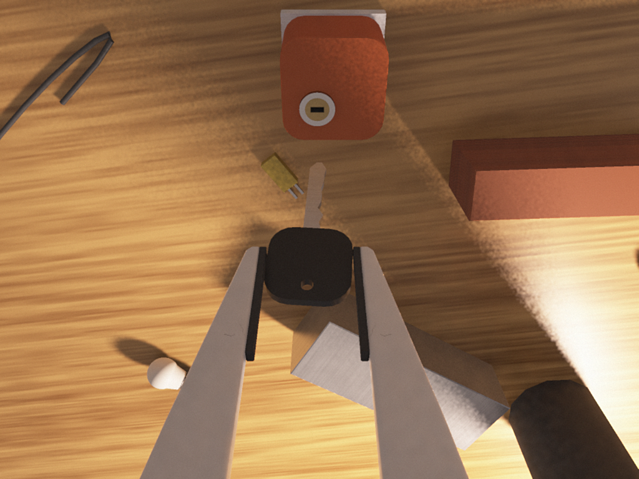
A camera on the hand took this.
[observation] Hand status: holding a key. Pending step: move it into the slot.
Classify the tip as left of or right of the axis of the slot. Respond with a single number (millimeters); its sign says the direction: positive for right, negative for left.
1.0
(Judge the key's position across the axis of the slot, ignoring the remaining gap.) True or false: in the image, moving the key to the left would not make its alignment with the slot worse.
True
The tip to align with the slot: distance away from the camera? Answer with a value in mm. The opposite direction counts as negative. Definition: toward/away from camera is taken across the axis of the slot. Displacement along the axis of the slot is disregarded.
13.8
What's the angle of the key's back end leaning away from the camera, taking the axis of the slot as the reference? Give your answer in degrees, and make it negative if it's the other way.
15
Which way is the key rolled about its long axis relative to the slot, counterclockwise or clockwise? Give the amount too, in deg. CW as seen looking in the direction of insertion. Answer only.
0 degrees
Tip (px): (319, 164)
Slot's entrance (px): (317, 109)
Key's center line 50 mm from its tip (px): (307, 280)
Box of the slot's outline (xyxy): [310, 107, 324, 112]
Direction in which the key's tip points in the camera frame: [0.07, -0.81, 0.58]
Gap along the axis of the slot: 76.1 mm
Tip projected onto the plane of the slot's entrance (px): (319, 83)
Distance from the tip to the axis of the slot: 13.8 mm
